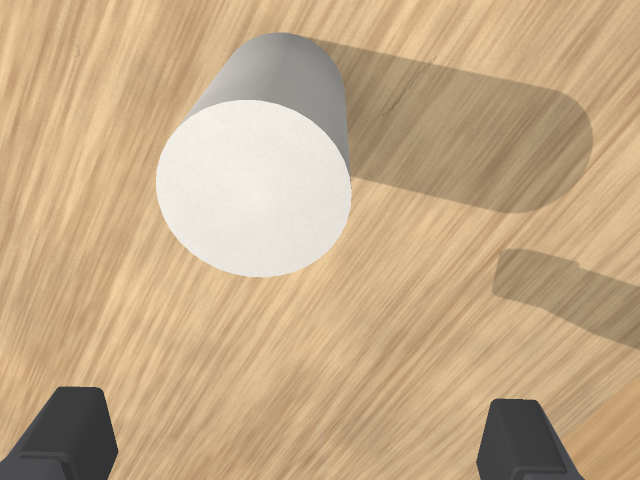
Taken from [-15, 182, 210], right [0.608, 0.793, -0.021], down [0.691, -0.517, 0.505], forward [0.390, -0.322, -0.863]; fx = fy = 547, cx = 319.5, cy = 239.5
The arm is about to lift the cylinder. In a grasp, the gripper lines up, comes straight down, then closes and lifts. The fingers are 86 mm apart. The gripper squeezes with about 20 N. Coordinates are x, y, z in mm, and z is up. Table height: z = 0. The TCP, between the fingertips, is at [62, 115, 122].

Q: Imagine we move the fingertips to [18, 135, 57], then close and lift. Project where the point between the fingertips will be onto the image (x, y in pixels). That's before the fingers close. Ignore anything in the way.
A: [272, 137]

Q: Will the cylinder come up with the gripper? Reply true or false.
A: true

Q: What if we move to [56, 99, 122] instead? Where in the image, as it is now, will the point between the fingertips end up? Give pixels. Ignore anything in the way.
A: [230, 440]

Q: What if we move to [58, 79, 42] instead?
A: [228, 291]

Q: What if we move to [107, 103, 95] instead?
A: [362, 451]

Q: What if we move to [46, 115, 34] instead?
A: [284, 207]

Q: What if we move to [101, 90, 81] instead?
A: [319, 424]

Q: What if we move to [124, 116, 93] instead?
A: [423, 459]
